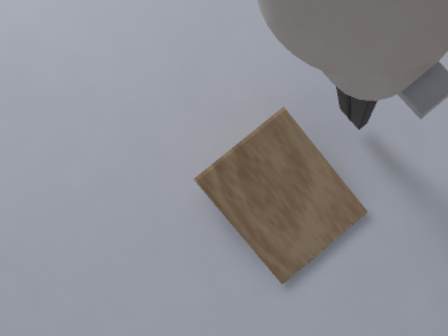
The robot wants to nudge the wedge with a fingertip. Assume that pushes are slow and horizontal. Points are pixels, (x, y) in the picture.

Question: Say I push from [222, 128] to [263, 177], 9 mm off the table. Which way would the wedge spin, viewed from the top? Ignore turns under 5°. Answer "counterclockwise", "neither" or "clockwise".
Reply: neither
